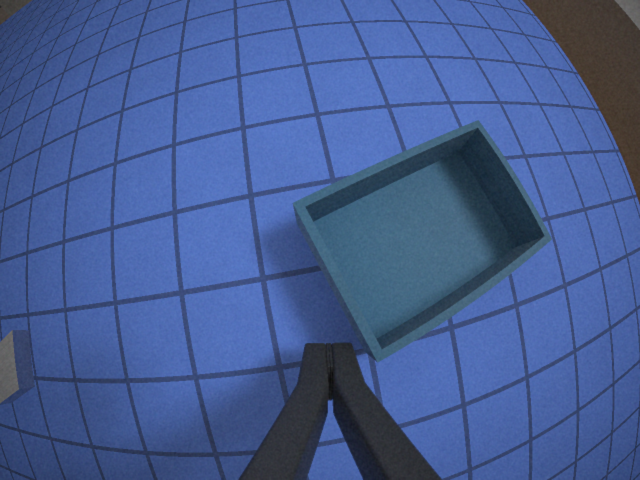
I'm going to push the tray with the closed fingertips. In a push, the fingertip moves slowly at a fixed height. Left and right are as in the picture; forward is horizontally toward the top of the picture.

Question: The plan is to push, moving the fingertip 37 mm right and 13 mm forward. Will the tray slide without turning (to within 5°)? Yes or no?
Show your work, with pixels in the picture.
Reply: The push goes from (328, 360) to (407, 328).
In the picture, it goes mostly right.
The center of mass is at (427, 233). Projected to the push's height, it's at (430, 230).
The push's line passes below the center of mass.
Pushing right, below the center of mass, turns it counterclockwise.
Answer: No

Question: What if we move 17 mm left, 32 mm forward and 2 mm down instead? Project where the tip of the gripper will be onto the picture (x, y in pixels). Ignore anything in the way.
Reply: (289, 290)

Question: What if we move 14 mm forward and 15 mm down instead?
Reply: (326, 327)
